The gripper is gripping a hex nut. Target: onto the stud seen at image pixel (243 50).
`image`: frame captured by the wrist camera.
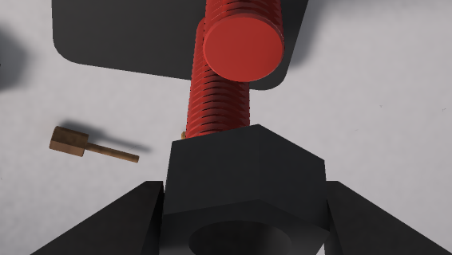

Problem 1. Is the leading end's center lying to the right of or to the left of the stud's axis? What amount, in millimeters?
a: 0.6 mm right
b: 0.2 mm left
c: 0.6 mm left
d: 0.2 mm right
c
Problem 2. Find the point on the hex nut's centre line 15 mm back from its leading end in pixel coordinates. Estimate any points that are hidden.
[240, 225]
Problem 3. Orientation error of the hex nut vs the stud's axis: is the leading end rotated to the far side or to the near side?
Near side
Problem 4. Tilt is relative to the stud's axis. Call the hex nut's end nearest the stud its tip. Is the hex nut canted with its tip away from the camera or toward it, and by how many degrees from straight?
Tip toward the camera, 10°
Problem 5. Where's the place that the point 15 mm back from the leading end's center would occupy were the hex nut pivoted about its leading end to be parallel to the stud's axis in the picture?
[241, 219]
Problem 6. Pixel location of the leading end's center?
[241, 173]
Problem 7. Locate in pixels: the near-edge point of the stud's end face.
[243, 17]
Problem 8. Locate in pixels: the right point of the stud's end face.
[282, 50]
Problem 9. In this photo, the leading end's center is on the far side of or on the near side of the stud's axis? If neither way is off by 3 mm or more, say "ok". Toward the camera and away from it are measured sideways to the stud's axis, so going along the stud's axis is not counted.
Far side
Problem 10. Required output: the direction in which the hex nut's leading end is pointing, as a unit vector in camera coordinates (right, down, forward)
[0.02, -0.78, 0.63]
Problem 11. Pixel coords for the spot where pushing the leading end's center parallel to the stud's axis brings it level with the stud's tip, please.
[241, 102]
